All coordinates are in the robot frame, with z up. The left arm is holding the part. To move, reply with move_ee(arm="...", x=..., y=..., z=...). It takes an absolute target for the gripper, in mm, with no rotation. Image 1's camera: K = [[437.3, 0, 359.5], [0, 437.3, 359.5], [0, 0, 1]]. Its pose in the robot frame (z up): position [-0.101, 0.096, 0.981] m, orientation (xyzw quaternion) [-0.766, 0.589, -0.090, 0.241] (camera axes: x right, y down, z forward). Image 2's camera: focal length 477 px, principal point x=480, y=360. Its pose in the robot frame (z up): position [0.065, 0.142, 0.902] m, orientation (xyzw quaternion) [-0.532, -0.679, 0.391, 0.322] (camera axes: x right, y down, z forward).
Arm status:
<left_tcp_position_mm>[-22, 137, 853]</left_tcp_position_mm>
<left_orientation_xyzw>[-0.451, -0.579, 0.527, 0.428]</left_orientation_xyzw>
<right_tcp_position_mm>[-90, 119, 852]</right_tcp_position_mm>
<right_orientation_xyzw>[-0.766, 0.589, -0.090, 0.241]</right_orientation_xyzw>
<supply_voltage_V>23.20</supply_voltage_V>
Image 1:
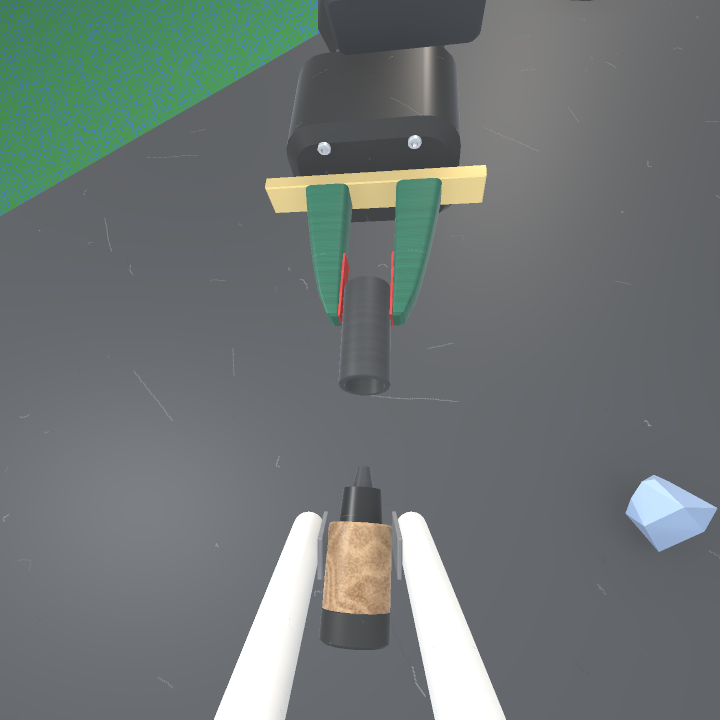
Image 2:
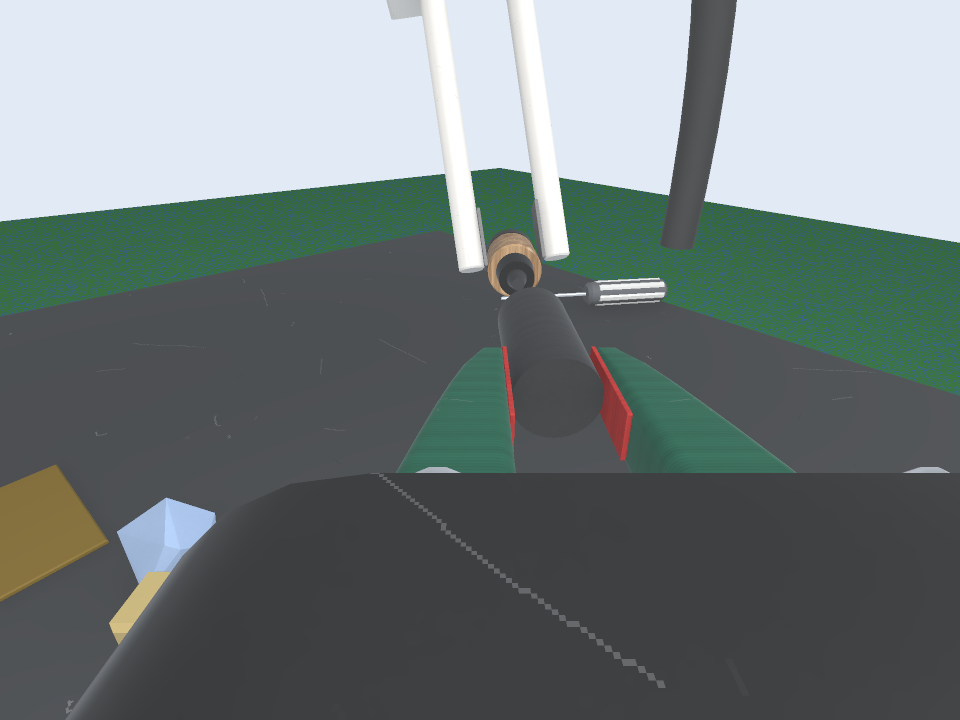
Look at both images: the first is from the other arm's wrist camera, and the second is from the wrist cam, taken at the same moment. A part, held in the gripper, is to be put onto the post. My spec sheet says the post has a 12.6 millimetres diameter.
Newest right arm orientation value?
[-0.766, 0.589, -0.090, 0.241]
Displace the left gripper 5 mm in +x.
move_ee(arm="left", x=-17, y=137, z=853)
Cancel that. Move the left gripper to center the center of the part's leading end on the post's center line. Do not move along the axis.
move_ee(arm="left", x=-22, y=136, z=854)
